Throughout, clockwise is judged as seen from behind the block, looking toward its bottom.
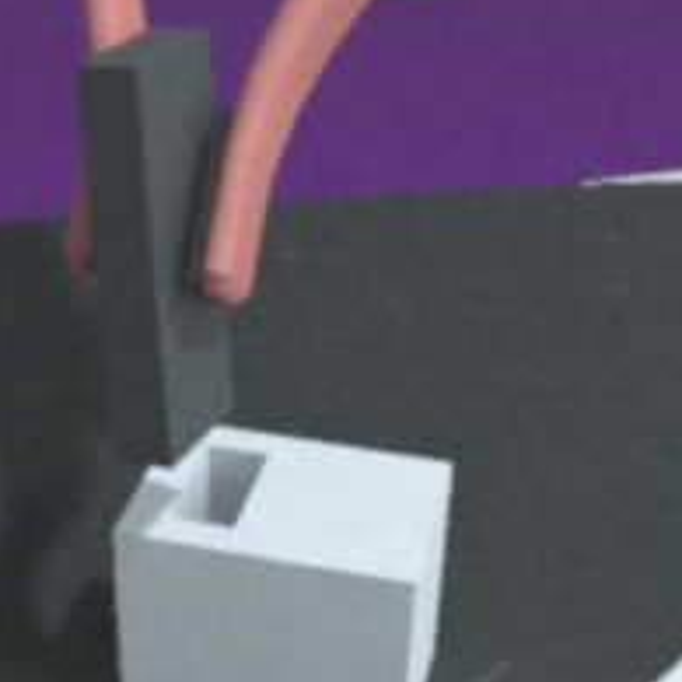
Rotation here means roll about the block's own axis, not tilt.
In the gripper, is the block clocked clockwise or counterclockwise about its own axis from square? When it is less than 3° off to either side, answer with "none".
Clockwise
